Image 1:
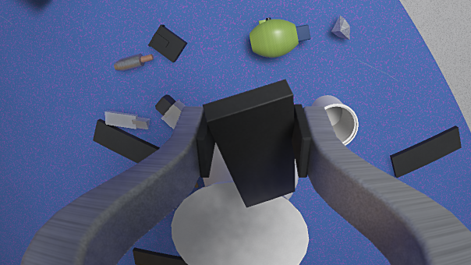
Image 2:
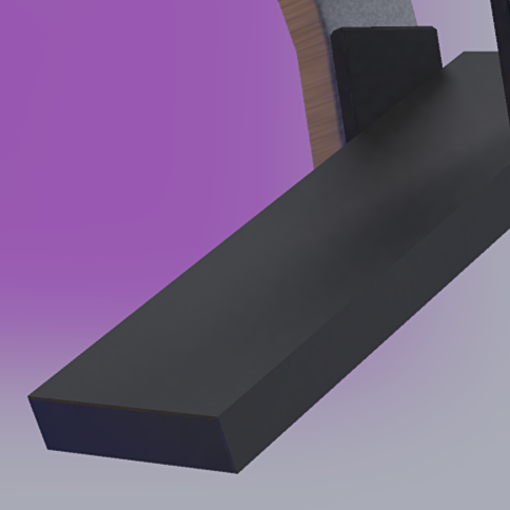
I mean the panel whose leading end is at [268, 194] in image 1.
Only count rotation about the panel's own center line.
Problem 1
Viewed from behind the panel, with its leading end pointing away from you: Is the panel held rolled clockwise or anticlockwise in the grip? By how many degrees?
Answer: 17° anticlockwise

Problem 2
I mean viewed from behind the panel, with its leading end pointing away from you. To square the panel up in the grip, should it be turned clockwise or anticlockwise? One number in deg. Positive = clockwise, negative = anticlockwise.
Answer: 17

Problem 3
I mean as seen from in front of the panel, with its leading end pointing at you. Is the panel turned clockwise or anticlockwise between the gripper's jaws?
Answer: clockwise

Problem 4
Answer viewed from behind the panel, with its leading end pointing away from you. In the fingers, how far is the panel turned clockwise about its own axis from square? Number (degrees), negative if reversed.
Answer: -17
